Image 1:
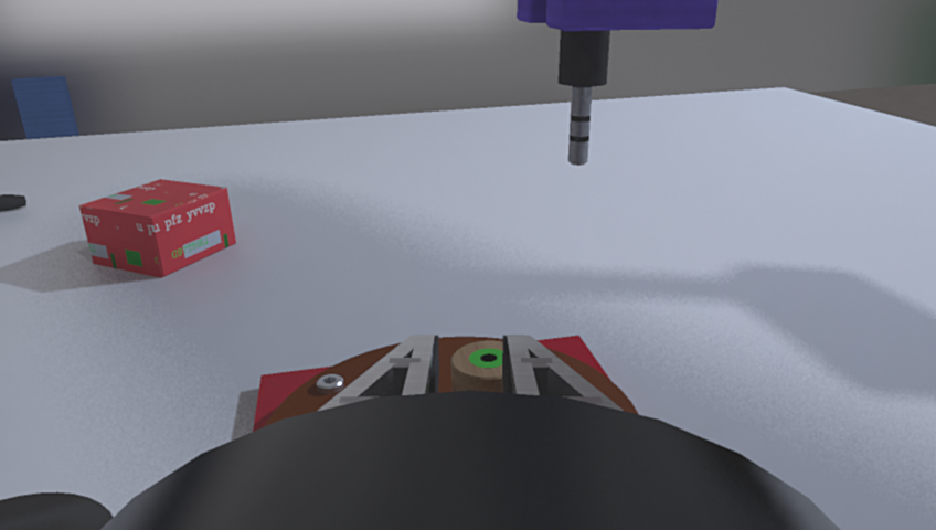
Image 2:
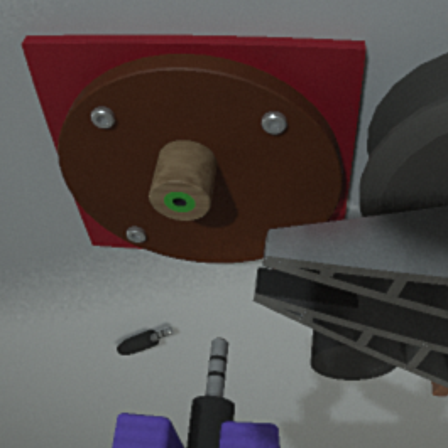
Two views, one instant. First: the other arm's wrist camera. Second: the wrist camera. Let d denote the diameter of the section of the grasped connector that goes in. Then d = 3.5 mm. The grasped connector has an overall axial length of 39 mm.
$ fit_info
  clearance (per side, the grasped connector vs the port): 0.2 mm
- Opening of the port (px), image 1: [488, 358]
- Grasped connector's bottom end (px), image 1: [577, 163]
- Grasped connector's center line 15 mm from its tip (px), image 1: [582, 77]
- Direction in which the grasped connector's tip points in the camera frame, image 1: [0.00, 0.93, 0.37]
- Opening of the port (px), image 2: [179, 202]
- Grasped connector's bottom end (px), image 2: [220, 340]
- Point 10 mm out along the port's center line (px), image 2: [173, 232]
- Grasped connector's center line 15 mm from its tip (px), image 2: [213, 408]
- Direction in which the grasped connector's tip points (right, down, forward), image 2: [0.01, -0.70, 0.72]
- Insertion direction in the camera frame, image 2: [0.01, -0.72, 0.69]
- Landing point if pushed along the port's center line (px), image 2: [240, 169]
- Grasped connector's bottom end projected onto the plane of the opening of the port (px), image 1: [573, 390]

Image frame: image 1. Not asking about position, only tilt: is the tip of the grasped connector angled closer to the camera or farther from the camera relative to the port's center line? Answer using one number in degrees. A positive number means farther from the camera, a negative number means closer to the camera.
-1

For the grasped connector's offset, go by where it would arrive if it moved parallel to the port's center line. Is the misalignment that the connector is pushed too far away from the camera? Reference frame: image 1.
No

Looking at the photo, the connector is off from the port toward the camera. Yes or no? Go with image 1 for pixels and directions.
Yes
